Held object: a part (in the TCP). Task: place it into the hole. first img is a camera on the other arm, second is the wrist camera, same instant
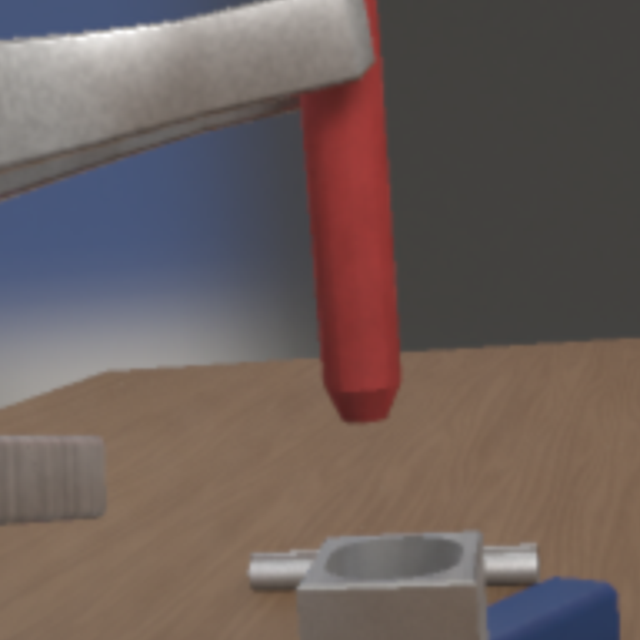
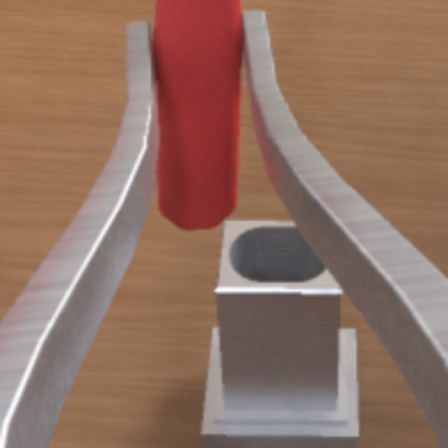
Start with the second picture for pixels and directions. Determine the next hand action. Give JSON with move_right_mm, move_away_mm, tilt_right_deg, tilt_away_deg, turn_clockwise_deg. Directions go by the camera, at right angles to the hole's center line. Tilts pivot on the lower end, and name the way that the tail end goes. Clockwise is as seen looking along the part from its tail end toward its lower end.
{"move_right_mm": 14.6, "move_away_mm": 2.2, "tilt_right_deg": -3, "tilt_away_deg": 1, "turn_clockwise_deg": 9}
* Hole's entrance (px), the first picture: (394, 556)
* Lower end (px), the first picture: (363, 416)
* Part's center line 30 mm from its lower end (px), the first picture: (343, 136)
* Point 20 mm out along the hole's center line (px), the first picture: (382, 361)
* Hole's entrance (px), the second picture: (280, 253)
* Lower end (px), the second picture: (197, 219)
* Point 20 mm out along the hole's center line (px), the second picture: (278, 175)
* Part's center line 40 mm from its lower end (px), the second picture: (198, 37)
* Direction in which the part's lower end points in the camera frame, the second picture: [-0.07, 0.82, 0.57]
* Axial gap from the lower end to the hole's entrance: 12.8 mm
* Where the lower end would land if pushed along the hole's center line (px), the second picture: (201, 268)
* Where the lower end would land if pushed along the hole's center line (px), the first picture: (371, 529)
